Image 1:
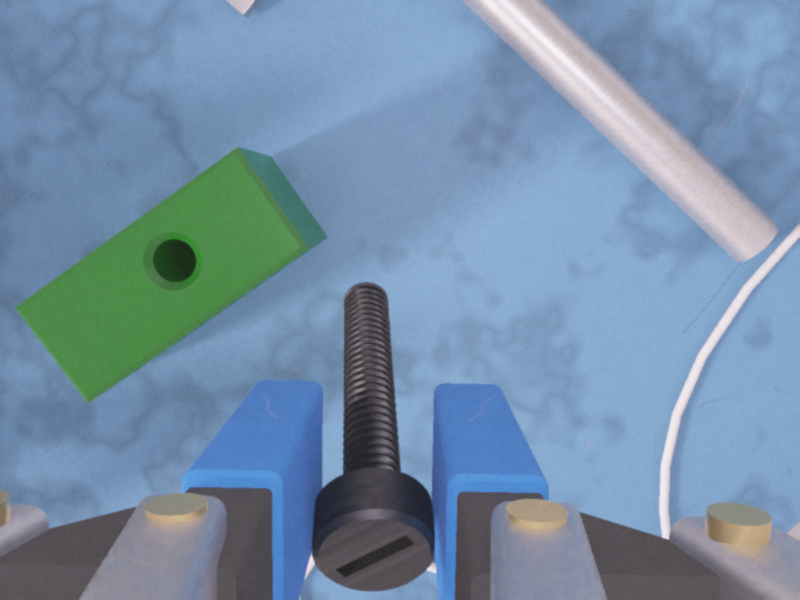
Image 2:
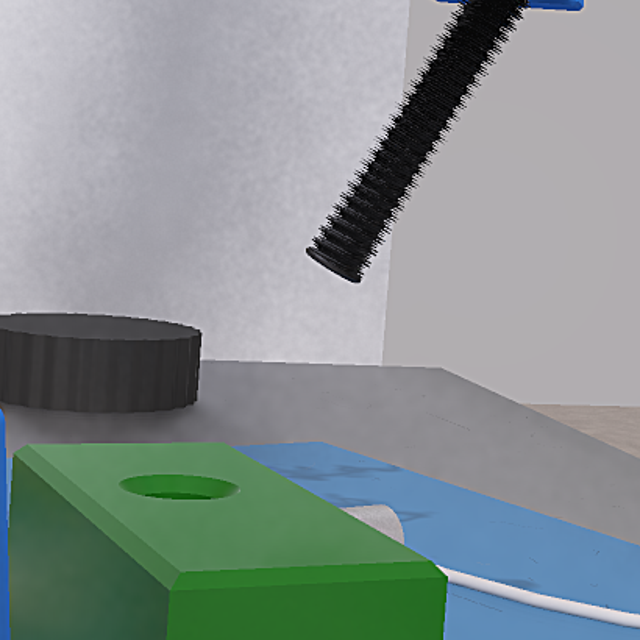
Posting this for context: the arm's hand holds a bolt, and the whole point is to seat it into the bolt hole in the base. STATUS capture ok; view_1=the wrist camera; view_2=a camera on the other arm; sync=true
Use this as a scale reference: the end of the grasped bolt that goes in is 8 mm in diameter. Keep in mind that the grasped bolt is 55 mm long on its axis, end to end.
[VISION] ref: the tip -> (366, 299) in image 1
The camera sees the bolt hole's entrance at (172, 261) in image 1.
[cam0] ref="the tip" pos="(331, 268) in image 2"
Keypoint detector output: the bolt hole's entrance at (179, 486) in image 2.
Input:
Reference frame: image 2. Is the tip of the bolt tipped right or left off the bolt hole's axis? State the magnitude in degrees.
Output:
Left, 27 degrees
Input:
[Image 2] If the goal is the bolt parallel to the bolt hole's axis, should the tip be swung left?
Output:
No
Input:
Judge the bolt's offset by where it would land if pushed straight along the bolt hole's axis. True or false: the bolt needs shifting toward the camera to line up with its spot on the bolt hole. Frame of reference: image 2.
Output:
True
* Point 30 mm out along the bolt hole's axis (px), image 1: (119, 276)
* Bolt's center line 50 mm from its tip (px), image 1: (373, 524)
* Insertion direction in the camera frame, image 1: [0.01, -0.13, 0.99]
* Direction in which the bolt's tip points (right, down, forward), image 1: [-0.05, -0.57, 0.82]
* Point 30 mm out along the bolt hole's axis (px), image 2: (201, 182)
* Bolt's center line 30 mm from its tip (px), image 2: (462, 55)
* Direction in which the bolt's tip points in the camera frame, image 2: [-0.53, 0.85, 0.04]
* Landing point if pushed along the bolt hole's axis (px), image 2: (319, 430)
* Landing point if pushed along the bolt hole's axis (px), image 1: (370, 286)
